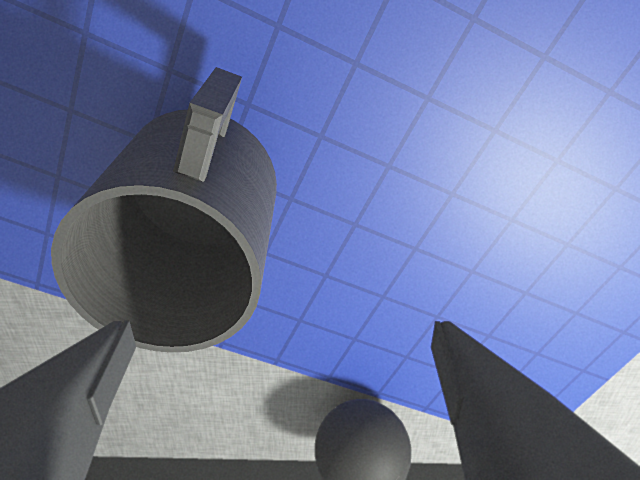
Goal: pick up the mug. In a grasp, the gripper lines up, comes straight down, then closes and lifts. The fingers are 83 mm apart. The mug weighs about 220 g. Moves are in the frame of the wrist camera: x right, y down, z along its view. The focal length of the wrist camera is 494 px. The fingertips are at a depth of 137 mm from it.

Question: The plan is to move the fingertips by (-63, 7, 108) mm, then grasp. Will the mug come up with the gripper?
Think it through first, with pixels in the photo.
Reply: Open fingertips: (88, 306) and (255, 306)
Their height above the table: 55 mm
Way in: clear.
The fingers overlap it by 32 mm from their tips.
They meet a corner or a slope.
That's too steep for friction to hold.
Answer: No

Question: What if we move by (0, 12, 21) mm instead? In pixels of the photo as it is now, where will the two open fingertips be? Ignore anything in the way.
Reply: (158, 359) and (417, 359)

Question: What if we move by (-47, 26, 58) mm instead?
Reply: (70, 370) and (280, 370)

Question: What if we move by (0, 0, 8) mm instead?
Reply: (143, 328) and (426, 328)

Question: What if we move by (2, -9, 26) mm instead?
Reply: (170, 290) and (421, 291)
